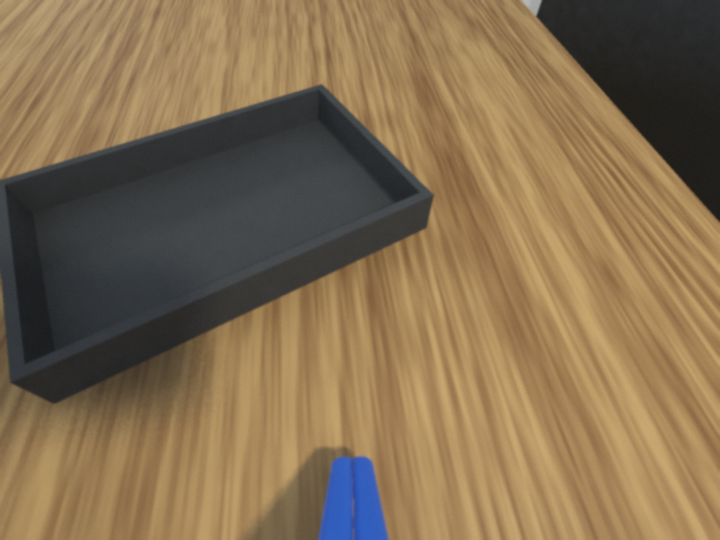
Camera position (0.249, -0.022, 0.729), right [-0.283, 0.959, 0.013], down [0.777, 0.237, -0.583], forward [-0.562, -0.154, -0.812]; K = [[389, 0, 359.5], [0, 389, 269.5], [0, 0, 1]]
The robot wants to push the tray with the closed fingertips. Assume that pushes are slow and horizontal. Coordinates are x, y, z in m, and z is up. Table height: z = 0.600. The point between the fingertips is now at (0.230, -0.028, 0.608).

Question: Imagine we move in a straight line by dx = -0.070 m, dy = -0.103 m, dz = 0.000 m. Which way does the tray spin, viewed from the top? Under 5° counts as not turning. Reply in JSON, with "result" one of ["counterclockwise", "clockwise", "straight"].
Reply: {"result": "clockwise"}
